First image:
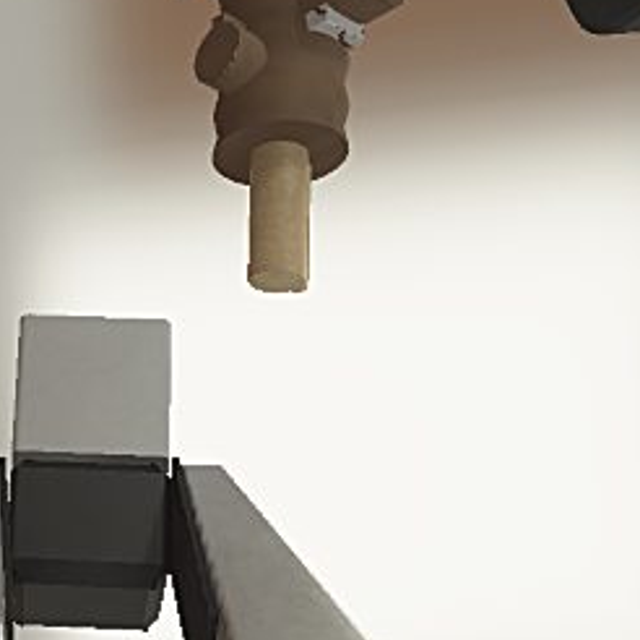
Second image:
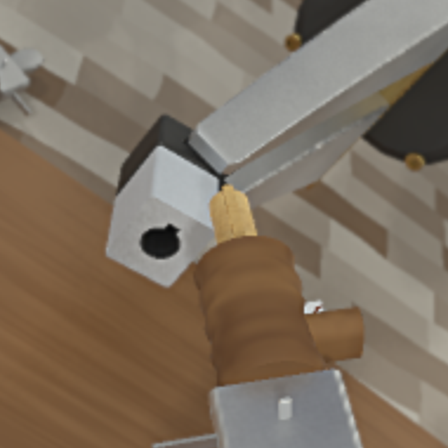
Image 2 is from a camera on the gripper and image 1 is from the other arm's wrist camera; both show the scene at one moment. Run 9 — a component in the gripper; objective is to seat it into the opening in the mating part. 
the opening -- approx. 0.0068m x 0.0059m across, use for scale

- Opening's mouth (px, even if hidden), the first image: (92, 353)
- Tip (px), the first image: (276, 282)
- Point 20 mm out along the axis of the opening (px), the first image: (98, 188)
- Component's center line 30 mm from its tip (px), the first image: (282, 5)
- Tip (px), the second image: (227, 203)
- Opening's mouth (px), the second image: (160, 243)
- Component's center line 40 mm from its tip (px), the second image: (284, 429)
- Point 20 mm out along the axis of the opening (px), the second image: (150, 328)
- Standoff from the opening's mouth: 8.6 mm
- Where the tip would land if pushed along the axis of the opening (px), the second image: (229, 170)
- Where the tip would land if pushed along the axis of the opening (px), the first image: (279, 356)
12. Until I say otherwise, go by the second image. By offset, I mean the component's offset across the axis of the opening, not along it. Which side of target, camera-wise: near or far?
Near.
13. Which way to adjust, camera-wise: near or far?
Far.
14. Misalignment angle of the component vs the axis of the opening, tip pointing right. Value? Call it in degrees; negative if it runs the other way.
-11
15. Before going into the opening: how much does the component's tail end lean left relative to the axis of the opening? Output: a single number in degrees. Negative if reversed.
-11
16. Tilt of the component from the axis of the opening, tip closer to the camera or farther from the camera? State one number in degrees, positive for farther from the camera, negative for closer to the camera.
-6
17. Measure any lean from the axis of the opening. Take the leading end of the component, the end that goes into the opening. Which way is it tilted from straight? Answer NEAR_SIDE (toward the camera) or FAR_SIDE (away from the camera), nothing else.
NEAR_SIDE
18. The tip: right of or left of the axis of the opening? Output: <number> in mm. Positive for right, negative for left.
+9.5
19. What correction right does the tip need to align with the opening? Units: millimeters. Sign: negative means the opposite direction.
-9.5
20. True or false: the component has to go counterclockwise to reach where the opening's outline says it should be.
False.
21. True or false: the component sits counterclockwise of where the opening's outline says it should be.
True.
